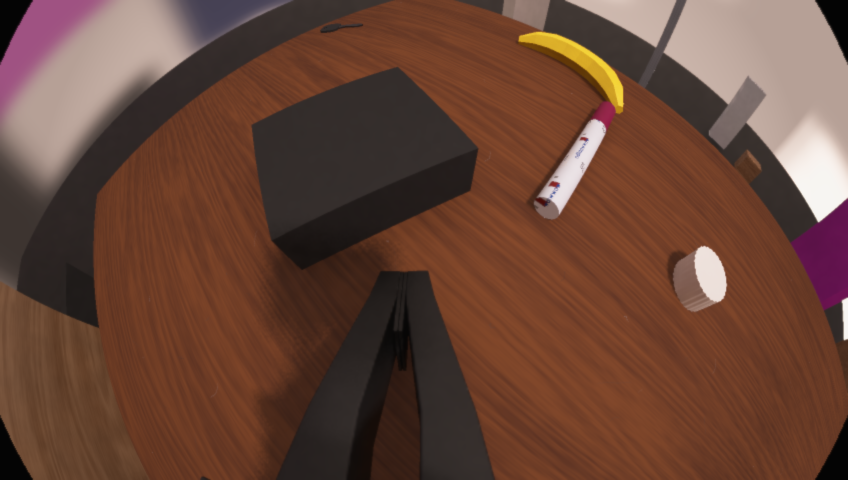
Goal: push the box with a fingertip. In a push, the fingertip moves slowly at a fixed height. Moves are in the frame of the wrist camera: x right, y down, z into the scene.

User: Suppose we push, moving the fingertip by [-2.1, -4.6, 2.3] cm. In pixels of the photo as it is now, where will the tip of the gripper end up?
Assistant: [369, 198]

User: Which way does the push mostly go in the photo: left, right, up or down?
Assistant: up

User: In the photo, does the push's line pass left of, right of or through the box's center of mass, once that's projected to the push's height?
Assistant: Through it

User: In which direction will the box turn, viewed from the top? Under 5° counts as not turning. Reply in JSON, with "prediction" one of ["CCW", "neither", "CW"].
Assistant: {"prediction": "neither"}

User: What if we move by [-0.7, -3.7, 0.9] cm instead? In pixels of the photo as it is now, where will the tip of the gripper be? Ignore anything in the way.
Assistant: [391, 211]

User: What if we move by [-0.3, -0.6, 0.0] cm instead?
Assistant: [399, 278]
